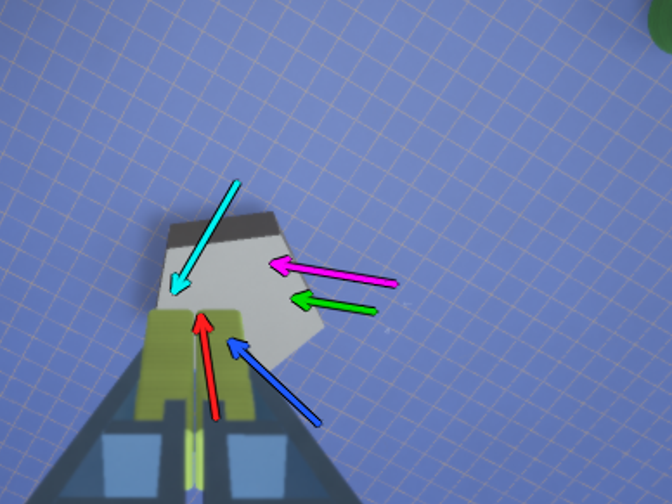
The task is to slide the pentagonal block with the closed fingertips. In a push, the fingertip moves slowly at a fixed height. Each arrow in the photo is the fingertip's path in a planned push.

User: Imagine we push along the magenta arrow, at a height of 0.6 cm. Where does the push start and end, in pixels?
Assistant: From (395, 284) to (273, 263)

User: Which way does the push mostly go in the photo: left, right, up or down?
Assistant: left

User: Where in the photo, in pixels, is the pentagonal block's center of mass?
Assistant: (231, 296)

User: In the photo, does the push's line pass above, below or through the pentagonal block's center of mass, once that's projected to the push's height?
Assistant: Above it

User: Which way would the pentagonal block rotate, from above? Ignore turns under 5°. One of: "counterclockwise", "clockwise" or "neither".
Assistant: counterclockwise
